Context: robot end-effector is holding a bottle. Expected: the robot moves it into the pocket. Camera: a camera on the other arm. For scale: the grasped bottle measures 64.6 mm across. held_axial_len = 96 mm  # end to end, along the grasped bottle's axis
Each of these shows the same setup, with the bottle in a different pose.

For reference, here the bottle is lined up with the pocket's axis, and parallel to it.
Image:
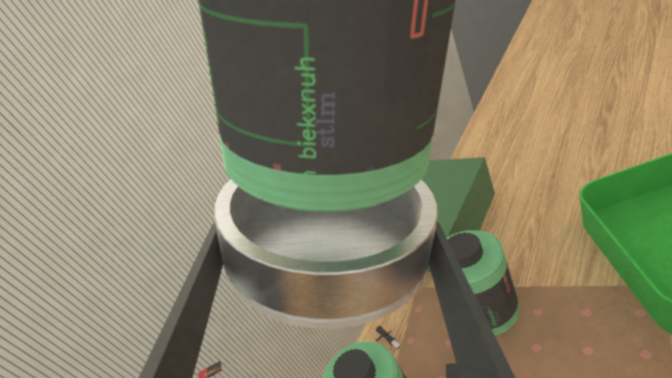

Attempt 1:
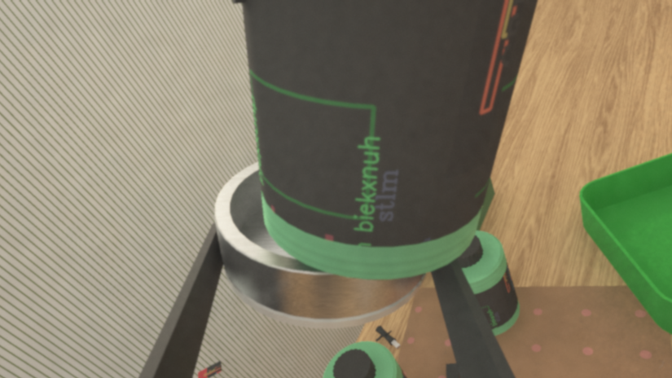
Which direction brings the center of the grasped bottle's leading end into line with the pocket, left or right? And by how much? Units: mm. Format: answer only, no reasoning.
14.0 mm left
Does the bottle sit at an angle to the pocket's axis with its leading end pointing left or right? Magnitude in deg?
0°
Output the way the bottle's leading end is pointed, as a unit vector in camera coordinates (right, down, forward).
[0.00, 0.79, 0.61]
